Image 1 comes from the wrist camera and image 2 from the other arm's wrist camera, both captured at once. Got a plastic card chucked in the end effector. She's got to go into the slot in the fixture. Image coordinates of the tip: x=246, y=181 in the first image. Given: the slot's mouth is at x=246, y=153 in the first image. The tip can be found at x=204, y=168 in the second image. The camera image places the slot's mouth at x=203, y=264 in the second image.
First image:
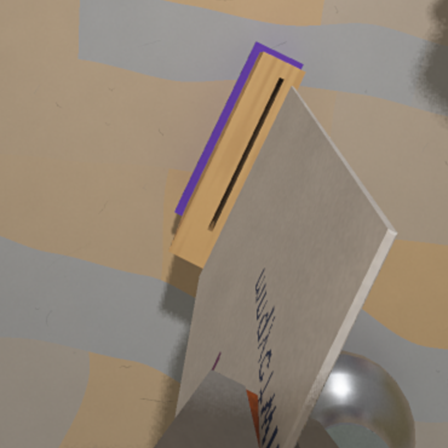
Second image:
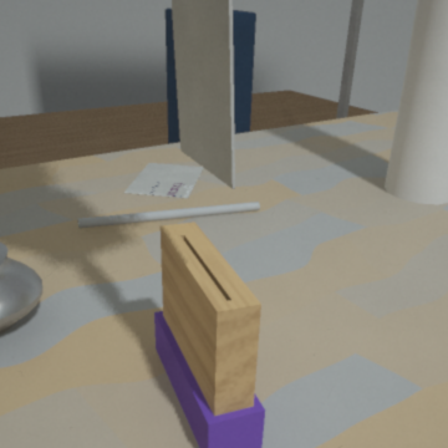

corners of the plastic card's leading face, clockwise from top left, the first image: x=288, y=90, x=291, y=92, x=205, y=272, x=201, y=270
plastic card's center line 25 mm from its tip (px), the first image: x=247, y=221
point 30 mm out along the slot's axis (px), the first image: x=246, y=175
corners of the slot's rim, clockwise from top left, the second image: x=180, y=235, x=184, y=235, x=231, y=299, x=226, y=300
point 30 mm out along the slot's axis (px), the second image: x=204, y=187
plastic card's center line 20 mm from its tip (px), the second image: x=202, y=106
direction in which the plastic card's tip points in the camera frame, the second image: [0.00, 0.88, 0.47]
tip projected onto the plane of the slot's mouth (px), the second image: x=203, y=264
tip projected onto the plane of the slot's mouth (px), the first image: x=246, y=152
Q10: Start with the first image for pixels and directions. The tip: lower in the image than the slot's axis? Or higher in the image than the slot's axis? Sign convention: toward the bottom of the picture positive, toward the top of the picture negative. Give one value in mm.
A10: 0
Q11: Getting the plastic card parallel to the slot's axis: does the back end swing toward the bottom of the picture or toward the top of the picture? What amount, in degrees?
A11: 4° up
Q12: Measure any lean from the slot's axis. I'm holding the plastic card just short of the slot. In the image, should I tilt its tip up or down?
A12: Down
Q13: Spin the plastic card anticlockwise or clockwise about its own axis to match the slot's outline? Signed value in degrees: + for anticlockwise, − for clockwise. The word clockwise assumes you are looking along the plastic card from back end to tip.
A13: 0
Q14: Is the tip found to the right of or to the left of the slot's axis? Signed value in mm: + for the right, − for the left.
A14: 0
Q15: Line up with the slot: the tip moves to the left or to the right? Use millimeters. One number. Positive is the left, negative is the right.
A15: 0
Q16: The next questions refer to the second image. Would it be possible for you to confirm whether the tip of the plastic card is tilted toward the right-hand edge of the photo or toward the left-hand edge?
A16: It is tilted toward the right-hand edge.
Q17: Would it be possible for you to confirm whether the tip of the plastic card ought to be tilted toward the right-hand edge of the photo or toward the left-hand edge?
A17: It ought to be tilted toward the left-hand edge.
